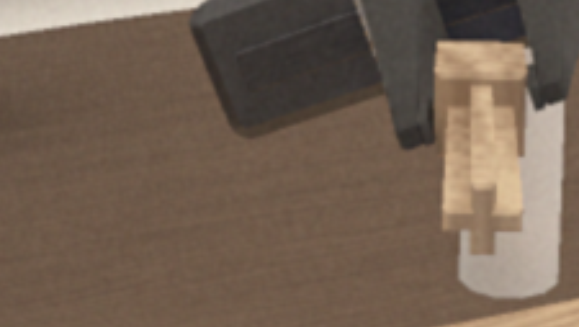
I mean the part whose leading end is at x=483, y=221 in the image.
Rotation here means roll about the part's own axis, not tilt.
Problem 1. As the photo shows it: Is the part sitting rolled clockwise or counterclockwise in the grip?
clockwise

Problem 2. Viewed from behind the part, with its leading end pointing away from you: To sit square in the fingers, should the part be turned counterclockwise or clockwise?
clockwise

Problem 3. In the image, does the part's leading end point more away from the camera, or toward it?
toward
